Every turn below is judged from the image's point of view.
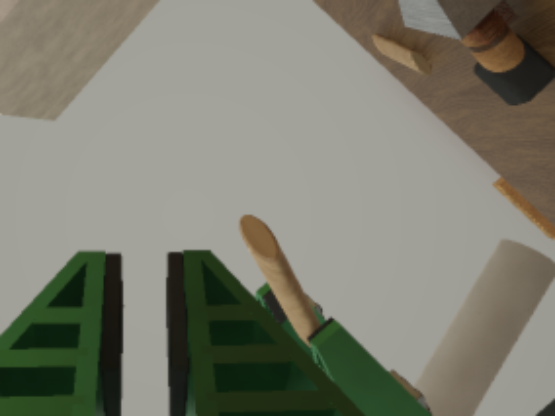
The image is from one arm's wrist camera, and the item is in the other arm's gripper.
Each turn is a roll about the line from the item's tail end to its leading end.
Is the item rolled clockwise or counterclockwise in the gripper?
Clockwise
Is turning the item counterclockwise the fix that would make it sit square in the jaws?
Yes
